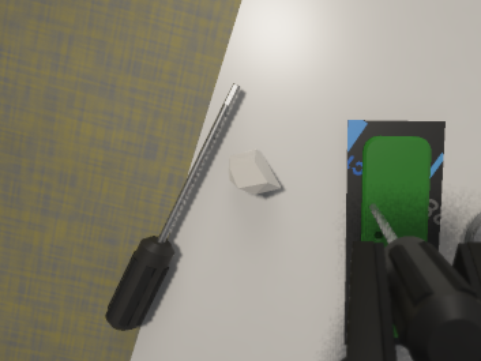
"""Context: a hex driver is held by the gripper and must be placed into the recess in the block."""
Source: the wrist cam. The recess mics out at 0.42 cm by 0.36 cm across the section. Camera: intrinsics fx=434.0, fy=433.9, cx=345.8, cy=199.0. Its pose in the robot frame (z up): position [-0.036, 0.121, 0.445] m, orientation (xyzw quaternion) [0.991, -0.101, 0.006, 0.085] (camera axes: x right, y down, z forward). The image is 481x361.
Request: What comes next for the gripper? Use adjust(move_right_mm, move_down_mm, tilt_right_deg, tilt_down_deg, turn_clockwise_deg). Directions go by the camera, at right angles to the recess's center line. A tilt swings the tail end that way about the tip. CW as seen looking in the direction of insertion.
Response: adjust(2.9, 14.1, -1, 0, 0)

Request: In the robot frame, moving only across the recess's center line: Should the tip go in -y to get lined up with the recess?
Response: yes

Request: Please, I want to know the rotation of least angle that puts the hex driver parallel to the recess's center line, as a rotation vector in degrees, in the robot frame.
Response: [0, -1, 0]

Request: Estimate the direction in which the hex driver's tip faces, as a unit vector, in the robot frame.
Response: [-0.02, 0.01, -1.00]

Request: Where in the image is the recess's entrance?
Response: (378, 235)

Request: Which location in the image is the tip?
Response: (373, 207)

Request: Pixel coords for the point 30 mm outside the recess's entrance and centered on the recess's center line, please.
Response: (386, 254)

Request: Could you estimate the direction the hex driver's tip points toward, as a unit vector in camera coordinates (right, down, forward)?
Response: [-0.05, -0.17, 0.98]

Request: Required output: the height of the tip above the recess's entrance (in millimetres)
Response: 1.6 mm

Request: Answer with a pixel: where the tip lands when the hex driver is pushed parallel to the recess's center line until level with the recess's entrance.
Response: (372, 206)

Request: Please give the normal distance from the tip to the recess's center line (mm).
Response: 14.4 mm

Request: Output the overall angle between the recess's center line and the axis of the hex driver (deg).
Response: 1 degree
